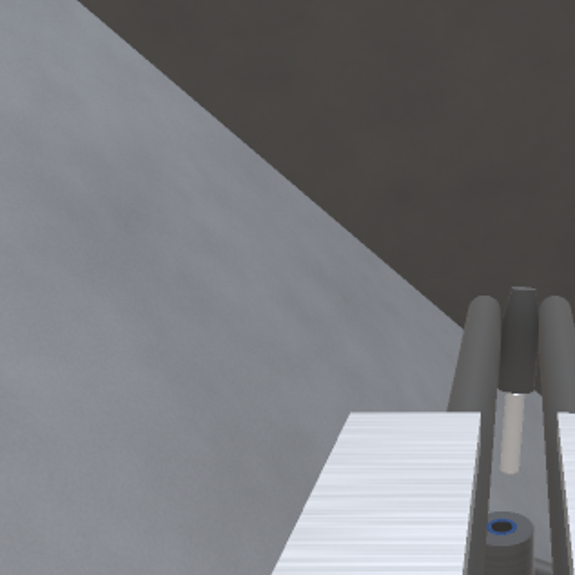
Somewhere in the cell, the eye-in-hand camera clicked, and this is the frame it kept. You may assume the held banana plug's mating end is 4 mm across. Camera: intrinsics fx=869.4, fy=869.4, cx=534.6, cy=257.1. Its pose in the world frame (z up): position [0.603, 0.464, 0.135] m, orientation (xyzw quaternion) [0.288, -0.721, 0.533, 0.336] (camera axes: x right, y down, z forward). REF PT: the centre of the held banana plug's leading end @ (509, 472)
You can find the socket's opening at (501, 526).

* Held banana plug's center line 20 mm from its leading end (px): (516, 379)
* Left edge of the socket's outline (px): (491, 526)
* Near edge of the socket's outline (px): (501, 532)
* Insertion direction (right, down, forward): [-0.01, 0.98, 0.22]
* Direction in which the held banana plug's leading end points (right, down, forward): [-0.08, 0.99, 0.10]
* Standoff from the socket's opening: 12.5 mm
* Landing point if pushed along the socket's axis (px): (509, 526)
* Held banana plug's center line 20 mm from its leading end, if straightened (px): (509, 382)
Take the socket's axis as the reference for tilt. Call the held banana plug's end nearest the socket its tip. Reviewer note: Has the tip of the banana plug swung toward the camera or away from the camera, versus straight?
The tip has swung 7° toward the camera.
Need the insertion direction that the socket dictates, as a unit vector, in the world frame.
[-0.79, 0.05, -0.61]
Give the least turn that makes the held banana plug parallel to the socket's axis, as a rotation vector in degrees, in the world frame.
[-4, 4, 6]
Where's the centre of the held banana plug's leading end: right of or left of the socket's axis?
Right
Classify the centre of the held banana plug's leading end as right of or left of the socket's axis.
Right
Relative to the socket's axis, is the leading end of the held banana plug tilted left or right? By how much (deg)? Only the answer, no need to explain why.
4 deg left
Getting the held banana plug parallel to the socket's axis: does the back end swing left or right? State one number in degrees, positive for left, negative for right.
+4
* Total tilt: 8 deg
